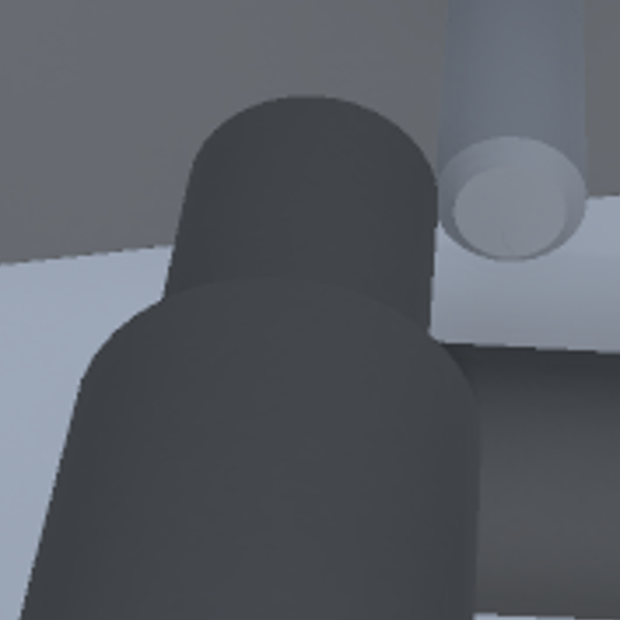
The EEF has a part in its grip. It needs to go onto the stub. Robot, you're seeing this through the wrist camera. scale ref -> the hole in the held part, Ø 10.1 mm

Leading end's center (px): (314, 196)
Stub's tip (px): (510, 212)
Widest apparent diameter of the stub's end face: 112 px
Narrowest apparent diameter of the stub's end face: 90 px
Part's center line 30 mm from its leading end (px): (264, 533)
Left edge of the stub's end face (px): (454, 208)
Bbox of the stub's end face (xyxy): [454, 166, 566, 257]
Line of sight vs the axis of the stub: 36°
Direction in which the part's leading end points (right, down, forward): [-0.05, -0.54, 0.84]
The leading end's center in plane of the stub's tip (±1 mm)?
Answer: Yes
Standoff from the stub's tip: 0.2 mm
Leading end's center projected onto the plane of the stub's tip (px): (314, 194)
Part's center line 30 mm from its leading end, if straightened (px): (265, 529)
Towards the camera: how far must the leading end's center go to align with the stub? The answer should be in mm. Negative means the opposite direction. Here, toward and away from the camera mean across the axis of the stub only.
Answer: -0.2
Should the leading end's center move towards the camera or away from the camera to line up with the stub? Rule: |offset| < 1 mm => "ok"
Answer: ok
